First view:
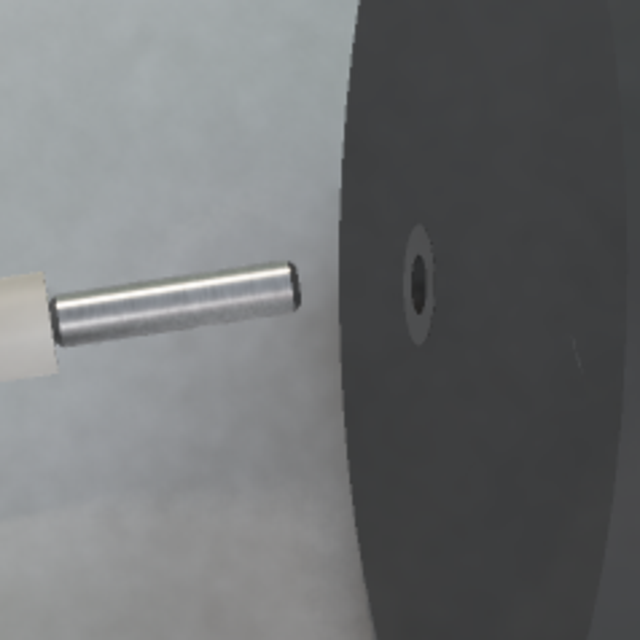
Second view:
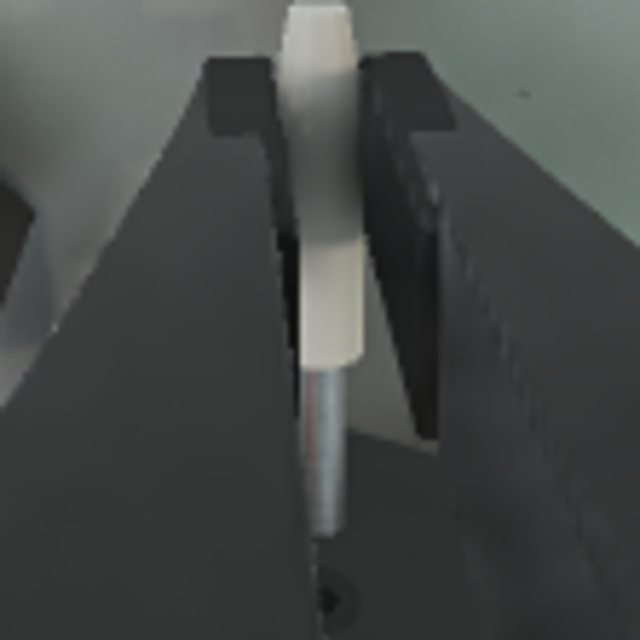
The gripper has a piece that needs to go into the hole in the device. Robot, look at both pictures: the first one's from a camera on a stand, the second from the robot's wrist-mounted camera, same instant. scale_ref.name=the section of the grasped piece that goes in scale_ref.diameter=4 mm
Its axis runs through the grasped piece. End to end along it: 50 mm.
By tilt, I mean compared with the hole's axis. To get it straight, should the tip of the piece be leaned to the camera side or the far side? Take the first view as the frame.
Lean it 10° to the far side.
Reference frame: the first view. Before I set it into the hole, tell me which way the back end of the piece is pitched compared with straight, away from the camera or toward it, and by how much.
Away from the camera by 10°
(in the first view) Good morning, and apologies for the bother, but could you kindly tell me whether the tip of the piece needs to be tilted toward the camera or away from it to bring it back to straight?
Away
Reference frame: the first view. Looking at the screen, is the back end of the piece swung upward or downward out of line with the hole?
downward
